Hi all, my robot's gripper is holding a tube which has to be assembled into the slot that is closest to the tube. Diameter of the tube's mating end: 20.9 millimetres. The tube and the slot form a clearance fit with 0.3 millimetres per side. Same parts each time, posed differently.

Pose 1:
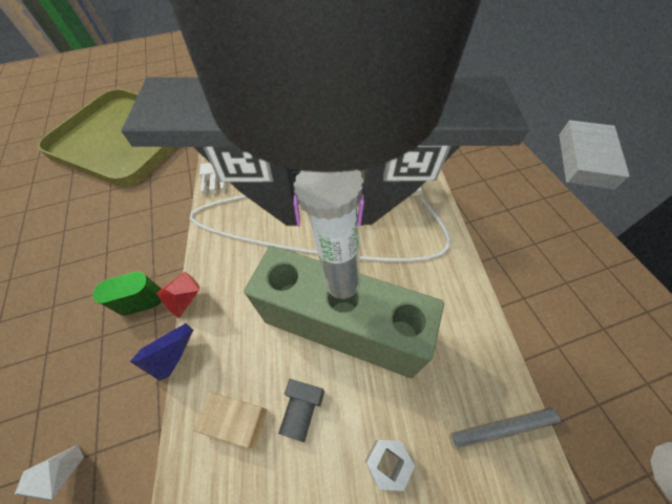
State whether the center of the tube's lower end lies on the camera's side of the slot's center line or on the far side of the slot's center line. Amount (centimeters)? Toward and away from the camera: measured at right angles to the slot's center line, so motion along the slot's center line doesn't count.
0.33 cm to the camera's side
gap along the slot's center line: 2.80 cm

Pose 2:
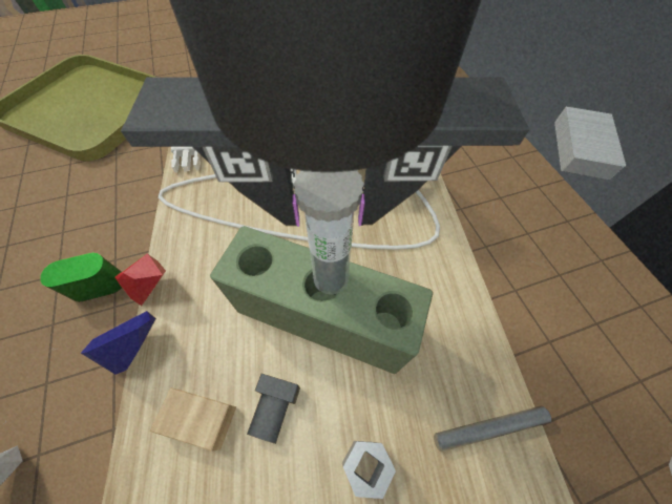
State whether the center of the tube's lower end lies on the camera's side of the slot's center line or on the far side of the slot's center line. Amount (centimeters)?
0.14 cm to the far side
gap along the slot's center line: 0.36 cm

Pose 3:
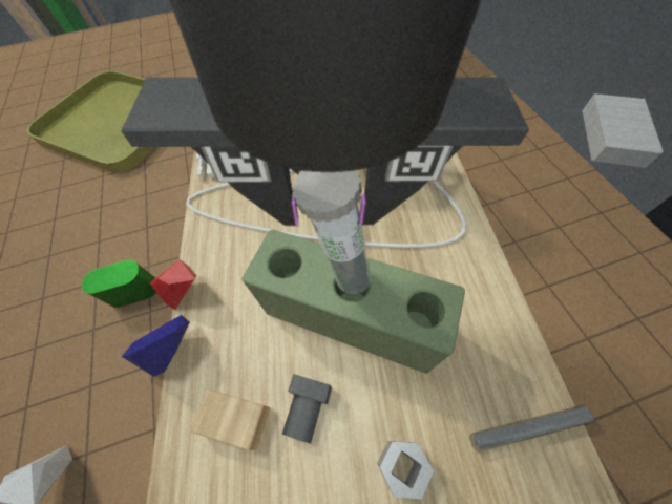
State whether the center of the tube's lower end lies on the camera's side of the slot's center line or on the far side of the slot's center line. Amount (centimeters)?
0.14 cm to the far side
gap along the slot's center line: 0.51 cm
